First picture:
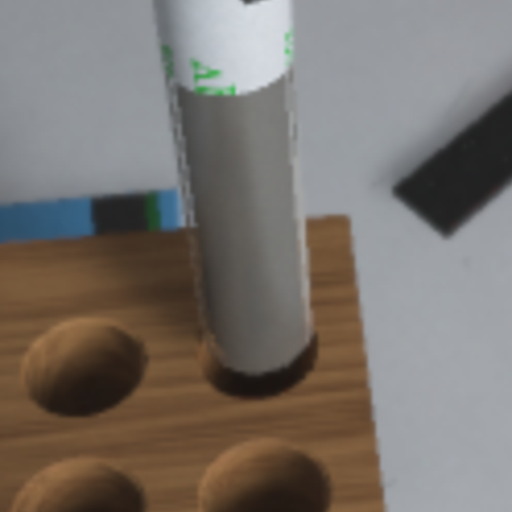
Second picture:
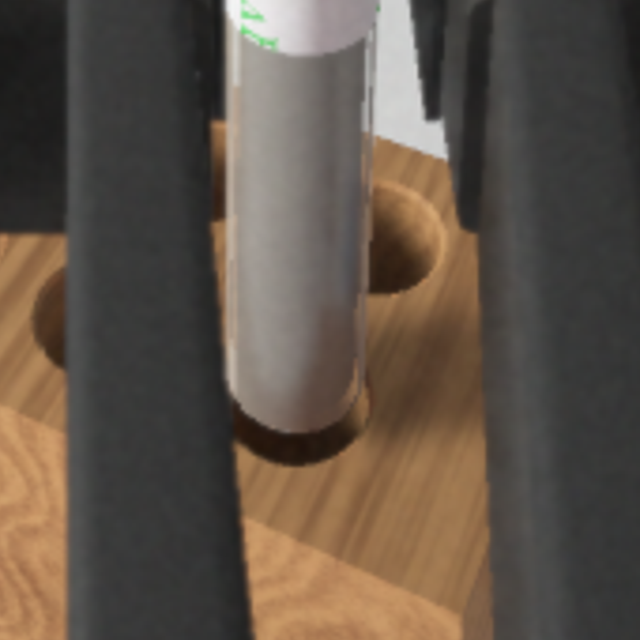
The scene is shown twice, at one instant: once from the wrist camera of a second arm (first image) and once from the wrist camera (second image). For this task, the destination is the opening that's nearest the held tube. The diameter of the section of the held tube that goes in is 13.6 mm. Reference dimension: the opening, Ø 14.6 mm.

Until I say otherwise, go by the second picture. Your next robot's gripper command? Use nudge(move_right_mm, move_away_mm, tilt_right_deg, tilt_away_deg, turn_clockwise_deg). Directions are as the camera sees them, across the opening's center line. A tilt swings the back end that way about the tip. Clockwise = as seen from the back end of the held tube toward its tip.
nudge(0.0, 0.4, 0, 0, 0)
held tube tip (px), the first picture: (258, 334)
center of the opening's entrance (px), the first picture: (256, 349)
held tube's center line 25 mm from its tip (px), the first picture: (243, 197)
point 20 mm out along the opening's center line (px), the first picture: (245, 244)
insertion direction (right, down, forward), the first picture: [-0.03, 0.70, 0.71]
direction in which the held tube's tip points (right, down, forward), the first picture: [-0.03, 0.70, 0.71]
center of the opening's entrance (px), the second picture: (295, 393)
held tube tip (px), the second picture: (295, 376)
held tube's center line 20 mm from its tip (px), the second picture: (298, 225)
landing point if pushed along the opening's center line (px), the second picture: (295, 397)
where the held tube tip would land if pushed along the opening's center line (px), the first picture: (259, 348)
